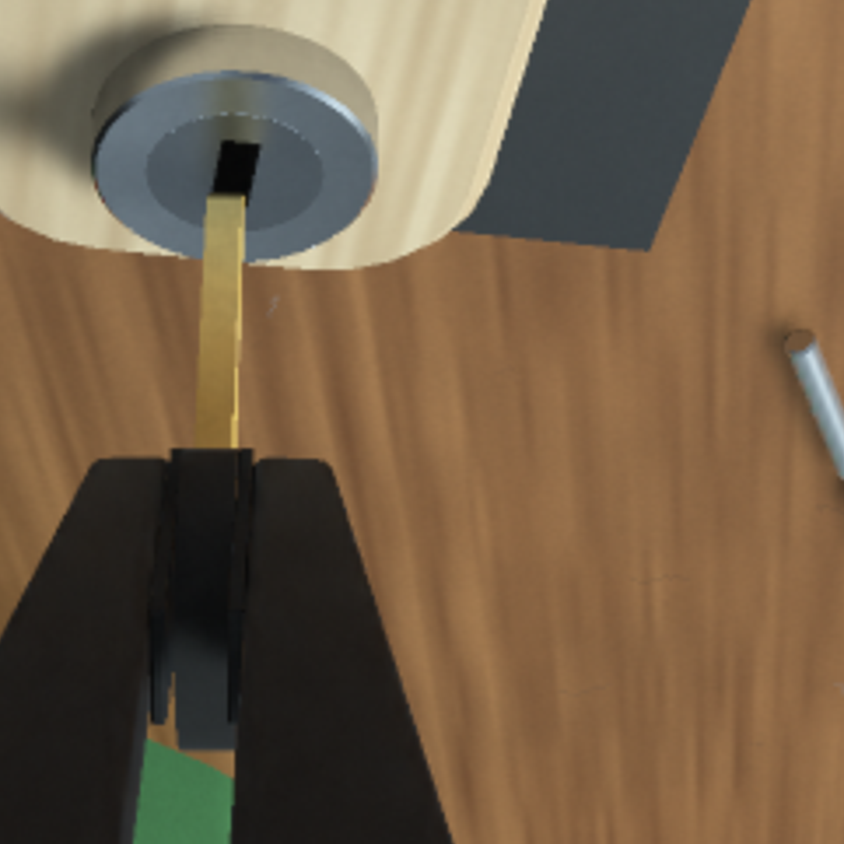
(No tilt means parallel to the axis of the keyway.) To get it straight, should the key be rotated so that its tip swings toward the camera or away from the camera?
Toward the camera

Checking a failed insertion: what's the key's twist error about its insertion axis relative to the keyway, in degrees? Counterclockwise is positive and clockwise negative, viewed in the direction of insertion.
9°

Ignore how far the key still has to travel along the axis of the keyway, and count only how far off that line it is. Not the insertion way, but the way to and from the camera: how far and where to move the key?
2.8 mm closer to the camera

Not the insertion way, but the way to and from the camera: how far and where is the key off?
2.8 mm too far from the camera
